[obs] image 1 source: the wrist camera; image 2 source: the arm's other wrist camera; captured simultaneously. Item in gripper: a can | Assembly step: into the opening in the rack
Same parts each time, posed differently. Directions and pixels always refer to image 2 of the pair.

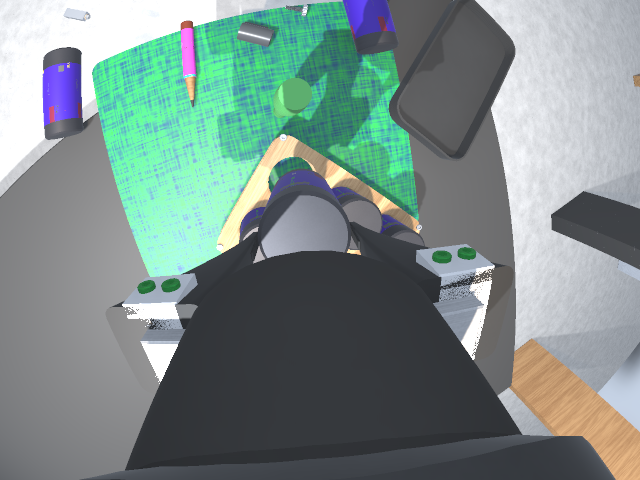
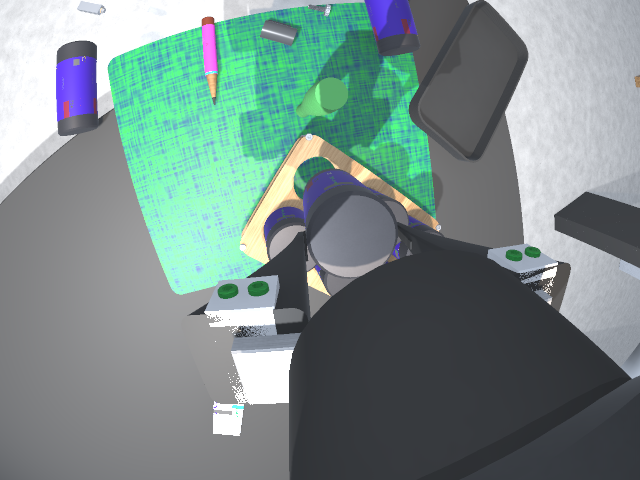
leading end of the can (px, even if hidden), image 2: [332, 197]
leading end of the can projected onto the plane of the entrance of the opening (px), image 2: [317, 186]
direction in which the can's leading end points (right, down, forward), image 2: [-0.07, -0.34, 0.94]

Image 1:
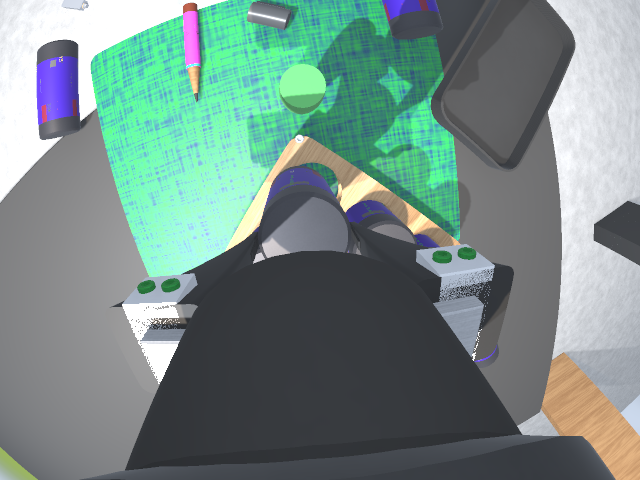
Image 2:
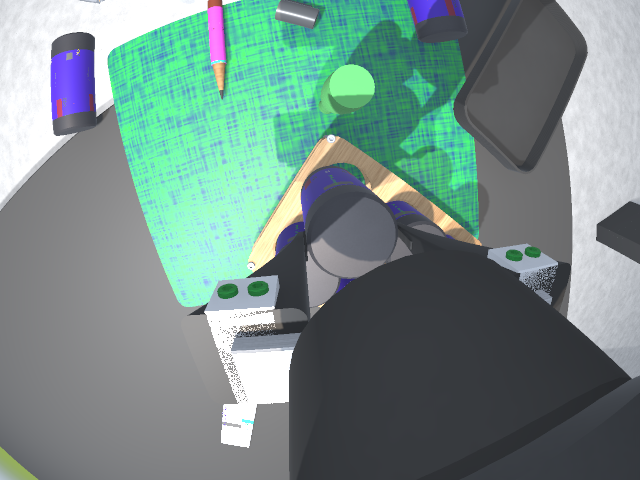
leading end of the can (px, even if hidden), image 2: [330, 194]
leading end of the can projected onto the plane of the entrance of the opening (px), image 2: [329, 193]
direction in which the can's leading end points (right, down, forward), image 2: [-0.09, -0.37, 0.92]

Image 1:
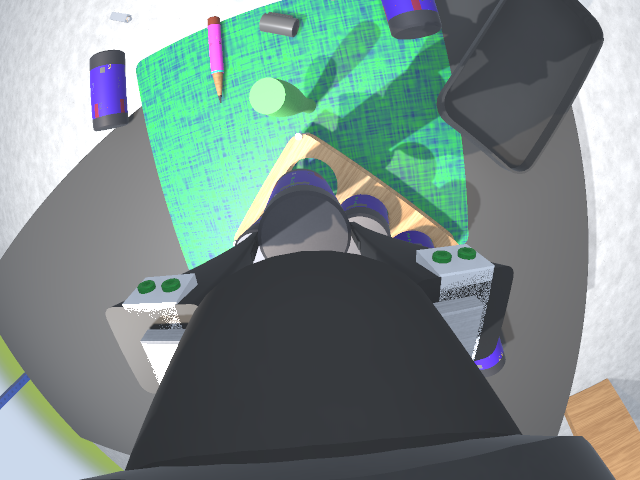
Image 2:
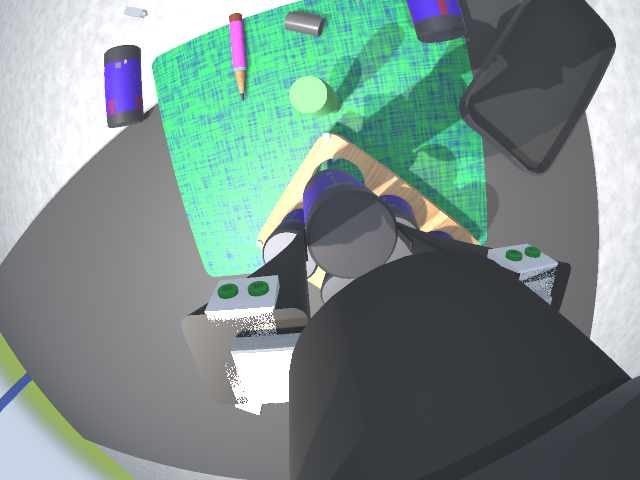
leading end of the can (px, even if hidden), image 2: [332, 197]
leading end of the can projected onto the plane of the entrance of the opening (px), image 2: [337, 188]
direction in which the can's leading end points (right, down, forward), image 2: [-0.07, -0.34, 0.94]

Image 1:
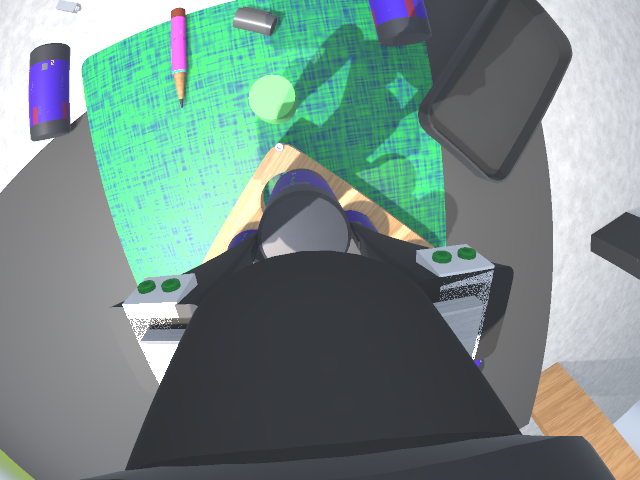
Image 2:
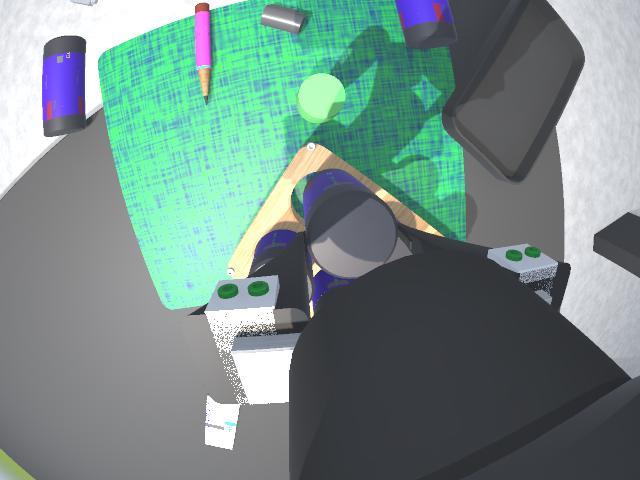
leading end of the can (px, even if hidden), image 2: [332, 197]
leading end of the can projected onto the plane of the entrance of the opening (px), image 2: [332, 197]
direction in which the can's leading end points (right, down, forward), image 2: [-0.07, -0.34, 0.94]

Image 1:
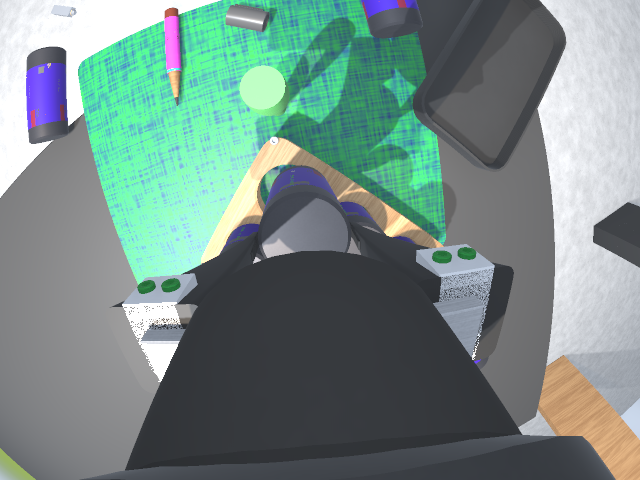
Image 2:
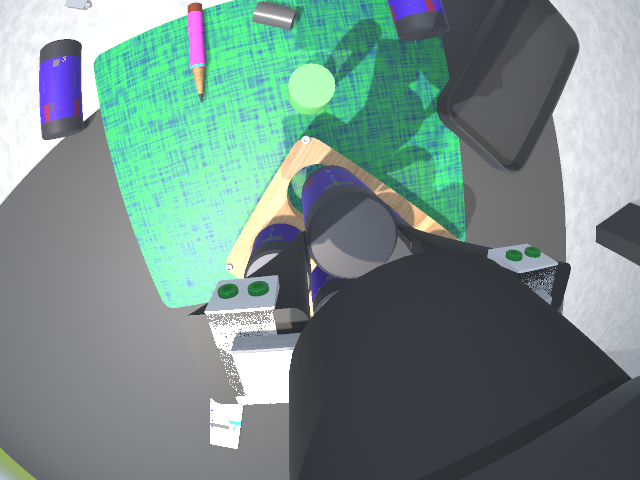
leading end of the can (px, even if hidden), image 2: [331, 194]
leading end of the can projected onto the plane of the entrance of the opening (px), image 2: [330, 193]
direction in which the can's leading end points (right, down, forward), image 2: [-0.08, -0.37, 0.92]

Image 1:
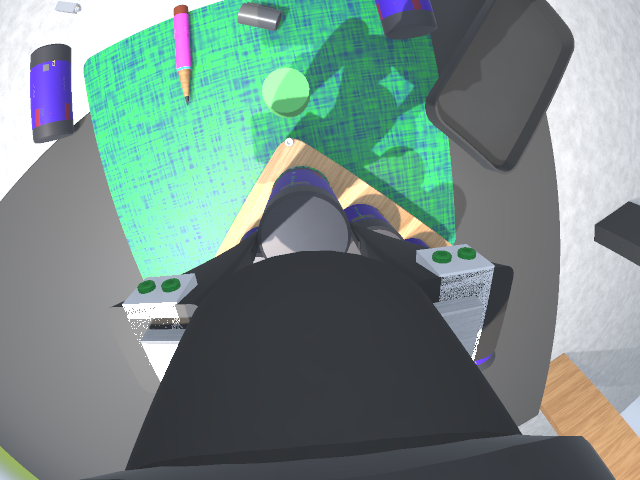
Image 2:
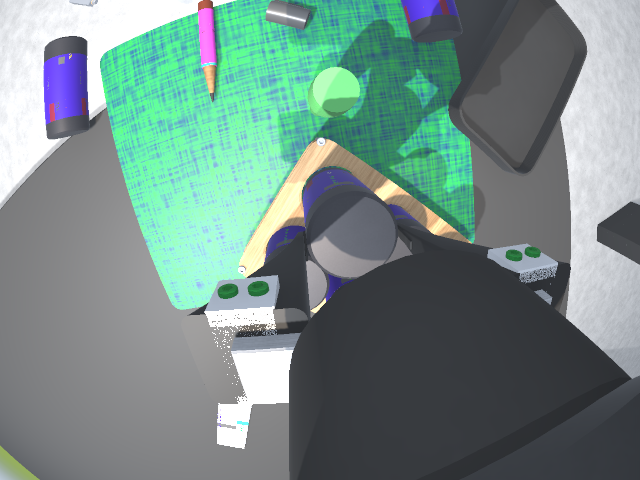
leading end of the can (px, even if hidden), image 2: [332, 196]
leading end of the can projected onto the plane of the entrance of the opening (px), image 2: [332, 196]
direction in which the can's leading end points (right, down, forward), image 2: [-0.07, -0.35, 0.93]
